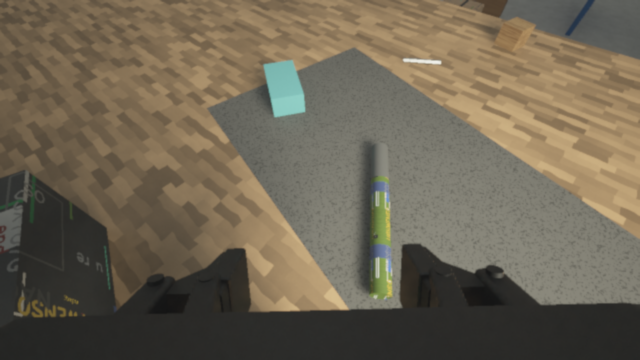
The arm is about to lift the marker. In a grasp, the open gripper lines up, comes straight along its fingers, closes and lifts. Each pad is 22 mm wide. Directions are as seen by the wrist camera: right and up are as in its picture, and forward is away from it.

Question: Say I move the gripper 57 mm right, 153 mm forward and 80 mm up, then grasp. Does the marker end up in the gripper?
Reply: No.

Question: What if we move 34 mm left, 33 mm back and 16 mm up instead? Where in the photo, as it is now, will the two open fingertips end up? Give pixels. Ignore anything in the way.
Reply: [88, 257] and [306, 252]

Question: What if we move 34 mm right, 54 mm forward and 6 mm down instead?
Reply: [333, 255] and [434, 252]
